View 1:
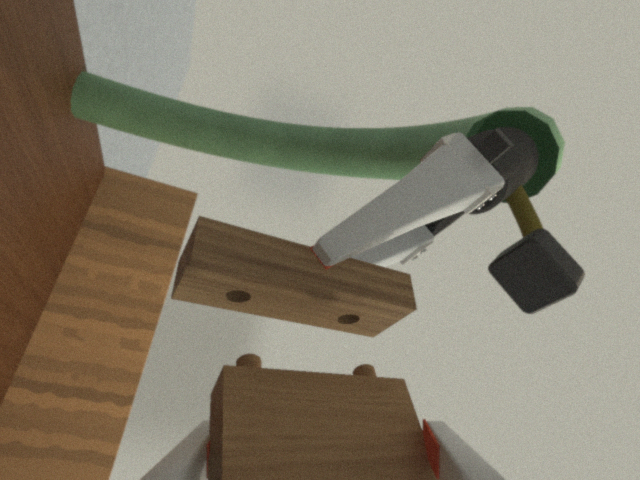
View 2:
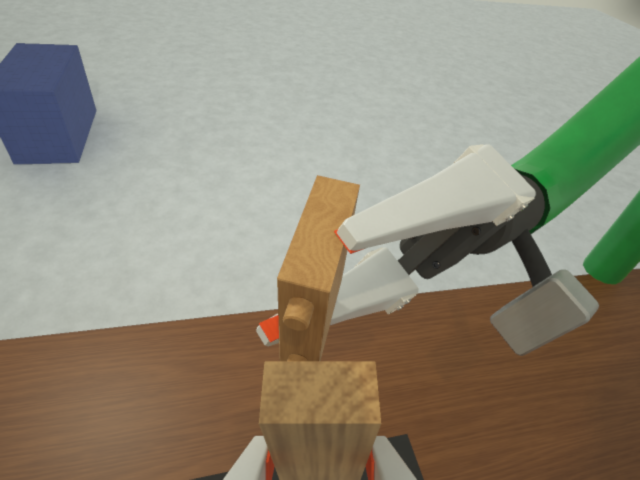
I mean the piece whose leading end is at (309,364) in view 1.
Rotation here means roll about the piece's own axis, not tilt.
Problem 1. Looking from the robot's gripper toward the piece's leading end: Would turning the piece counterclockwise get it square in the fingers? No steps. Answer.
Yes
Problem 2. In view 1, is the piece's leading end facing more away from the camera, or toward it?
Away
